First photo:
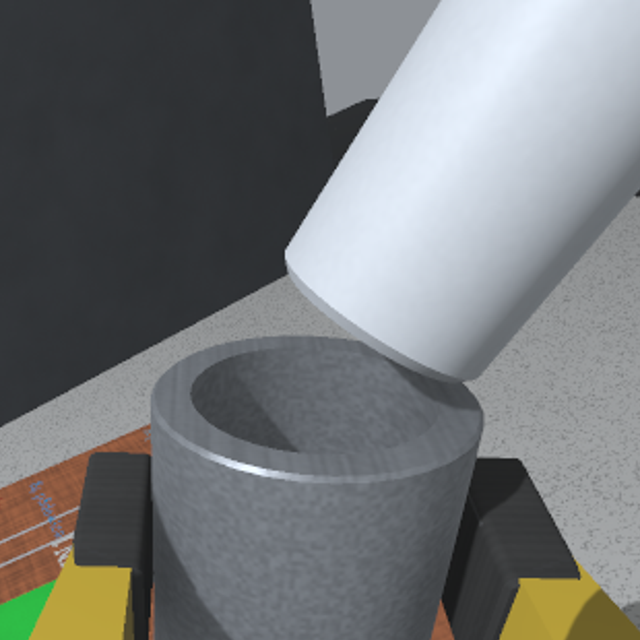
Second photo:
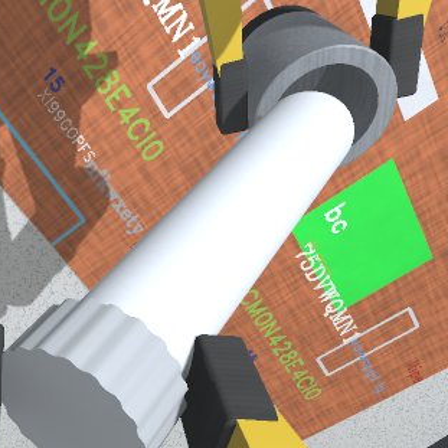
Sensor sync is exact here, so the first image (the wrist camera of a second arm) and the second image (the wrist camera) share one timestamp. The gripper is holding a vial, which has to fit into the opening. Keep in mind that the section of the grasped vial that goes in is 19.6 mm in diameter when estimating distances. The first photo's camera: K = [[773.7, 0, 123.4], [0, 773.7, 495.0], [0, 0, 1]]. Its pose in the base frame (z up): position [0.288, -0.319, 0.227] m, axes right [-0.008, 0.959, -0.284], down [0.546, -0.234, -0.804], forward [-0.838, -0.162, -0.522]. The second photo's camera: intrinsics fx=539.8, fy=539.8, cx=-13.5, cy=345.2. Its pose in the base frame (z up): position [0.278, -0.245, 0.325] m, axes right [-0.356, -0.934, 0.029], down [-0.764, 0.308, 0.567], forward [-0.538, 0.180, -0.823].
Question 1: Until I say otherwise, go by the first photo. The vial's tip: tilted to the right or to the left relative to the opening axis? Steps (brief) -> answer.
Tip at (374, 320)
20 mm back along its center line: (543, 89)
If it were straight, that would be at (414, 55)
The difference has a component of 138.0 px to the right
At about 14.73 px/mm, that's 138.0 / 14.73 = 9.4 mm
Its back end leans asin(9.4 / 20) = 28° that way, so its tip points to the left
So: left
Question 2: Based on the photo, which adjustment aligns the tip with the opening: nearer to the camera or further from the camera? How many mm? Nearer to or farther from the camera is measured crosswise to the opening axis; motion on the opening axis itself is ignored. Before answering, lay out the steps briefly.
The first photo: tip at (374, 320), opening at (311, 394)
The second photo: tip at (305, 134), opening at (322, 115)
Let g be the gap along the axis, d the offset away from the first photo's camera, and s the offset to the right in the first photo
s ≈ 4.6 mm
In the first photo it looks 6.7 mm out along the axis: 0.9 g + 0.43 d - 0.01 s = 6.7
In the second photo it looks -4.7 mm across the axis (right is positive): -0.71 d - 0.7 s = -4.7
Solving: g = 6.5 mm, d = 2.1 mm
So: 2.1 mm nearer
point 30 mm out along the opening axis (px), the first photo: (354, 2)
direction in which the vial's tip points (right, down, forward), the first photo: [-0.45, 0.72, 0.53]
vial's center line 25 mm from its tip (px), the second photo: (264, 182)
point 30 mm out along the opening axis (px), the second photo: (363, 163)
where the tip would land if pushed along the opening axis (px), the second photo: (298, 125)
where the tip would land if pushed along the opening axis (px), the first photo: (364, 388)
